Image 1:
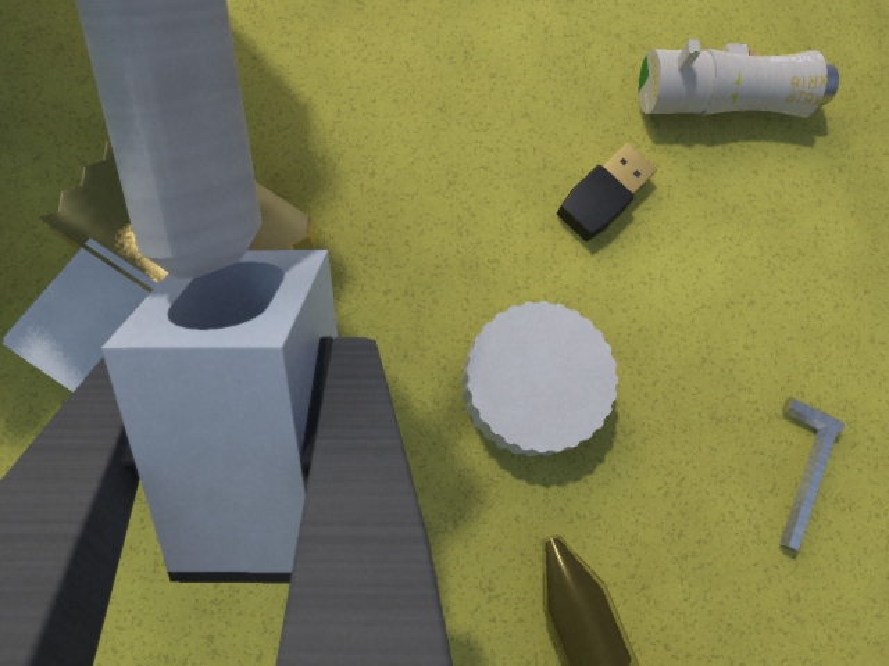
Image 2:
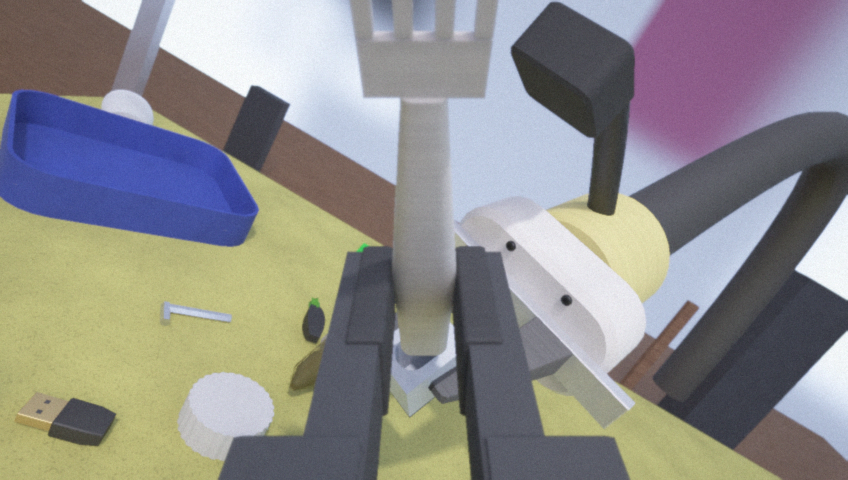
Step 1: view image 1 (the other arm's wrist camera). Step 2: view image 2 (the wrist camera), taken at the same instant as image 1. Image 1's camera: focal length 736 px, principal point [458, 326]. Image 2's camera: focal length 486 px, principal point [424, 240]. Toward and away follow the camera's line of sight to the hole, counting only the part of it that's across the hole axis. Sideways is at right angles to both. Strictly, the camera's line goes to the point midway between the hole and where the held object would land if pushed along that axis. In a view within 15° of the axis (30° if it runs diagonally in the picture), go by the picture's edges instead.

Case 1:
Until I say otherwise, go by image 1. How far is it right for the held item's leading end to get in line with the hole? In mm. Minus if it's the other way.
1.9

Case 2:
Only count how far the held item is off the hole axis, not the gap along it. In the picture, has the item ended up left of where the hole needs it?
Yes

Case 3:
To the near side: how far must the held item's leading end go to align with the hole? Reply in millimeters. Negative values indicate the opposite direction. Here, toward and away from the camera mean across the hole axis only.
0.9

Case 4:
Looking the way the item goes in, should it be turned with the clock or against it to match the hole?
Against it

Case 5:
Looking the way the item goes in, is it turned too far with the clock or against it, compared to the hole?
With it

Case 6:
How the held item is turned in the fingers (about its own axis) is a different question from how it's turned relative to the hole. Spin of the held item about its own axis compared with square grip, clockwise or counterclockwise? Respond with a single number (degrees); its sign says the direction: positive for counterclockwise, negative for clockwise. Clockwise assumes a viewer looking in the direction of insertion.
0

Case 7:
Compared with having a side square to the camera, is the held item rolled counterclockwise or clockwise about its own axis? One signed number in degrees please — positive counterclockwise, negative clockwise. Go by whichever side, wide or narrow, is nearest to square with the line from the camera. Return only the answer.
29
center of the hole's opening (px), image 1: [228, 292]
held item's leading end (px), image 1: [207, 264]
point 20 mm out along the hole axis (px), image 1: [200, 141]
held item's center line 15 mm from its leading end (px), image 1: [184, 149]
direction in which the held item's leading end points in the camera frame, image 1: [0.02, 0.88, 0.48]
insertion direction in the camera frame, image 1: [0.02, 0.88, 0.48]
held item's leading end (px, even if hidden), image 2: [424, 347]
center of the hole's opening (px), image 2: [420, 346]
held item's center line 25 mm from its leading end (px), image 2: [424, 320]
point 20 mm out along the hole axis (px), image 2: [420, 325]
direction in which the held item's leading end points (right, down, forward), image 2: [0.00, 0.53, 0.85]
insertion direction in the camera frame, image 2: [0.00, 0.53, 0.85]
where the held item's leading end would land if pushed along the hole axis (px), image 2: [424, 351]
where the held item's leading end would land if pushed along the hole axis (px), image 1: [213, 292]
